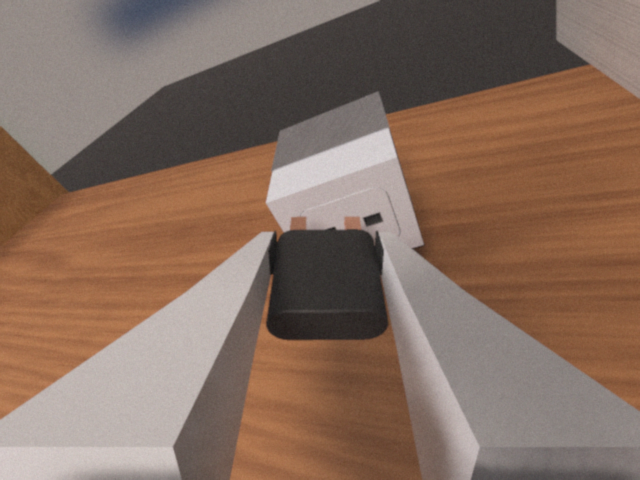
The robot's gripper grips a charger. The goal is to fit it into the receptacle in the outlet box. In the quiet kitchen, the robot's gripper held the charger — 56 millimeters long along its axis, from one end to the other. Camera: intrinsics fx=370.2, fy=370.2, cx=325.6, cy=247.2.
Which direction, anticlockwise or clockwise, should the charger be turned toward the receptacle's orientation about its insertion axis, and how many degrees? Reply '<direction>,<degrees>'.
anticlockwise,22
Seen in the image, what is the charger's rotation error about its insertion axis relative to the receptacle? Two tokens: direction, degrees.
clockwise 22
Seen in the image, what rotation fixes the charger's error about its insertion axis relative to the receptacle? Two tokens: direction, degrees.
anticlockwise 22
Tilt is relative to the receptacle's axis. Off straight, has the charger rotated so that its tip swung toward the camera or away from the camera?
Away from the camera
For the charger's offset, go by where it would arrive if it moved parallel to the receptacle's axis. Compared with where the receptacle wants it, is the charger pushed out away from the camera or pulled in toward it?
Pulled in
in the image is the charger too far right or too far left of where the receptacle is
too far left
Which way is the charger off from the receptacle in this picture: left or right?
left
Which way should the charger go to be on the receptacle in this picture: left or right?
right
